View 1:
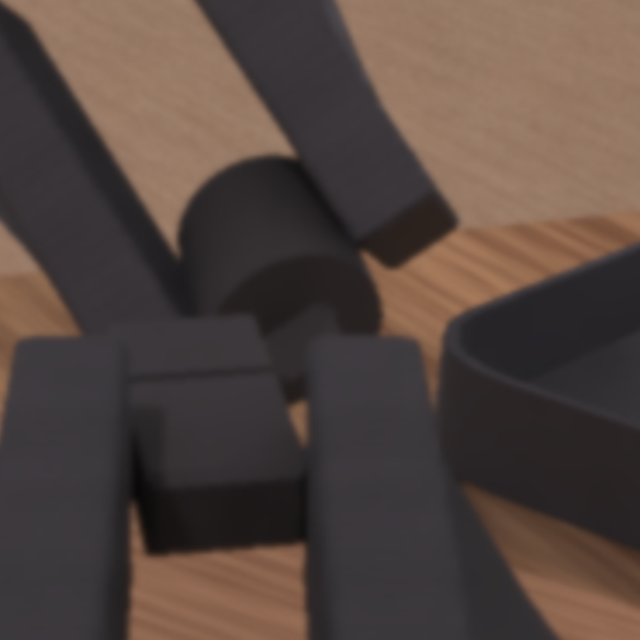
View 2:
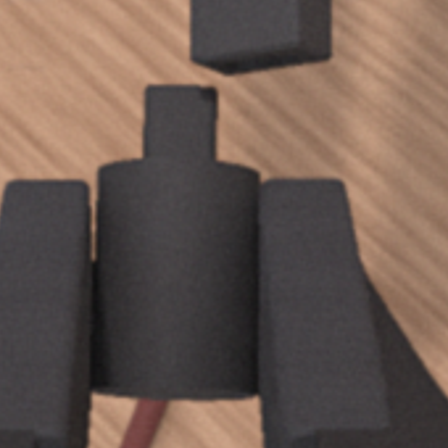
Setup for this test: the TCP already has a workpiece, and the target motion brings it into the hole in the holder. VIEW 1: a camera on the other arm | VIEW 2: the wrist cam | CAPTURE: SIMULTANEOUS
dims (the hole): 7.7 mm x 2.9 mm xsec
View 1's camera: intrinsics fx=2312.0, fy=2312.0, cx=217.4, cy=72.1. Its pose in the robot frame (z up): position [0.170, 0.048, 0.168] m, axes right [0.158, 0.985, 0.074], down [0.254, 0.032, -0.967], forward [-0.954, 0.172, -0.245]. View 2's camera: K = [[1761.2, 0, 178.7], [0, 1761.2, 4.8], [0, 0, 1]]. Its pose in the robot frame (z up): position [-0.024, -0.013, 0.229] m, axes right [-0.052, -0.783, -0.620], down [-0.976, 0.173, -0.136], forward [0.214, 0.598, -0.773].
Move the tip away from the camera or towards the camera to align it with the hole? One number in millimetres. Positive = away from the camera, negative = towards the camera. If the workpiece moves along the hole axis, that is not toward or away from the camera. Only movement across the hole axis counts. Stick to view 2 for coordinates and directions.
-8.2
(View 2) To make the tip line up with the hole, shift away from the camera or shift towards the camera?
towards
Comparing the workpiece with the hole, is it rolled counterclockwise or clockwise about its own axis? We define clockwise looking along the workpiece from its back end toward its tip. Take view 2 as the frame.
clockwise
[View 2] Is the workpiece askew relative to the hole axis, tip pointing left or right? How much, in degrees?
right, 1°
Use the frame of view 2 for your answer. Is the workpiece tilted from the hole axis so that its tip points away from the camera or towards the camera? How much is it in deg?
away, 1°
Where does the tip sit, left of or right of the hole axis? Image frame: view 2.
left
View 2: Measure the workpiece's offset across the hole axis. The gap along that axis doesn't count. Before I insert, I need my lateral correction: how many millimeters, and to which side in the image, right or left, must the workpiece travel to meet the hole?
7.3 mm, right
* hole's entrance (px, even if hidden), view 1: [180, 355]
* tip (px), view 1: [313, 380]
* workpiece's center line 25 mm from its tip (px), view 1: [263, 241]
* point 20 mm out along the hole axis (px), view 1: [148, 249]
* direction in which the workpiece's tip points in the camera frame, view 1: [0.14, 0.37, -0.92]
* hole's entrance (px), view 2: [260, 62]
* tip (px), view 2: [181, 87]
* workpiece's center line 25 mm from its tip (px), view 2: [173, 356]
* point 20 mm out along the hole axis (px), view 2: [263, 287]
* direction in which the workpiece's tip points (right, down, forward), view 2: [0.03, -0.95, 0.30]
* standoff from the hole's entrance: 0.2 mm
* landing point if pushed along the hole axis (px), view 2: [181, 84]
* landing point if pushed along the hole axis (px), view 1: [313, 381]
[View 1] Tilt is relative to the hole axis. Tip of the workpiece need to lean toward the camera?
Yes
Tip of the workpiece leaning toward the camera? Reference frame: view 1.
No
